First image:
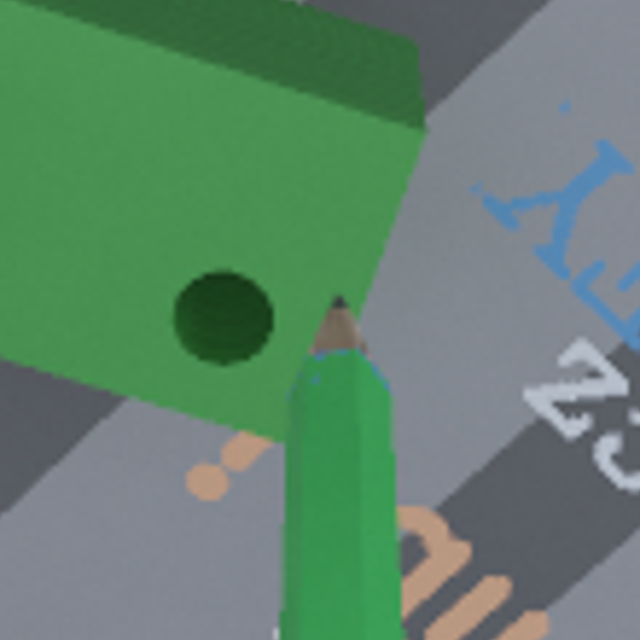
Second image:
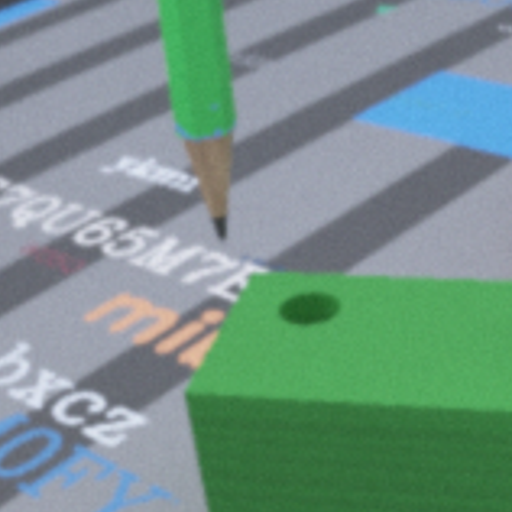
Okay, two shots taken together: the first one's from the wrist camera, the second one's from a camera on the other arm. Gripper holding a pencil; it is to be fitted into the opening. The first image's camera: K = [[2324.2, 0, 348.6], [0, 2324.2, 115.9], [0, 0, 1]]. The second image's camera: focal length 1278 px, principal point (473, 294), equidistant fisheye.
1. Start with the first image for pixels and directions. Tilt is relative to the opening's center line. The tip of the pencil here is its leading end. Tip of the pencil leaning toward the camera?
Yes
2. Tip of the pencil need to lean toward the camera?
No
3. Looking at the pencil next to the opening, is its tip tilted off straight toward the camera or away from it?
Its tip is tilted off toward the camera.
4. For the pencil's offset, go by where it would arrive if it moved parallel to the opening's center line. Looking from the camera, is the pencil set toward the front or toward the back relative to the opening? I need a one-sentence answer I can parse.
It is set toward the front.
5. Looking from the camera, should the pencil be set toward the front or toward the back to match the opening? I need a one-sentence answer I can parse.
It should be set toward the back.
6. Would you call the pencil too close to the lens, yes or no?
Yes
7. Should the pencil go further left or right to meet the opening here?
left
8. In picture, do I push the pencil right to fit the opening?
No
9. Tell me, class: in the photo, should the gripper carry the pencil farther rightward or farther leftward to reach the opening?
It should carry it farther leftward.
